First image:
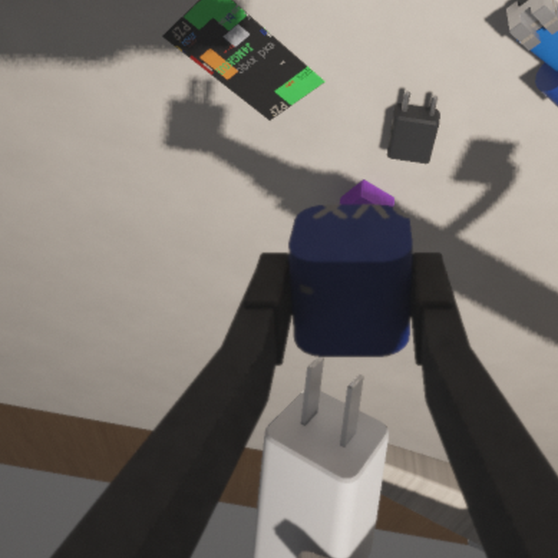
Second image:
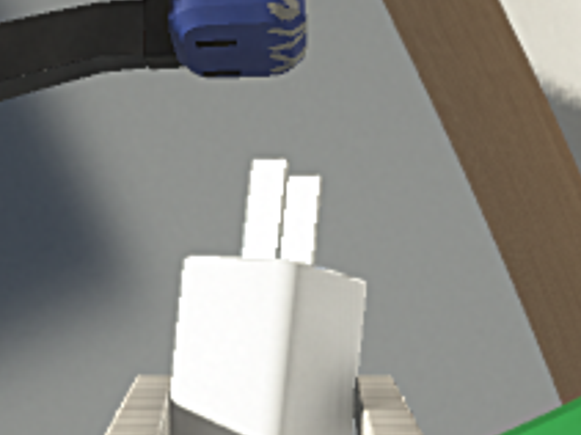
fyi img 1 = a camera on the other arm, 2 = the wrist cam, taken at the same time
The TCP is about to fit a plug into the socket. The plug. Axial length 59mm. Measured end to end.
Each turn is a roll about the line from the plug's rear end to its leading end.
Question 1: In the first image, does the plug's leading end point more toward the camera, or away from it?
Toward
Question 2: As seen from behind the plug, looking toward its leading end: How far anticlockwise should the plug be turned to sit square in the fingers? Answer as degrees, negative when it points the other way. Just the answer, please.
-31
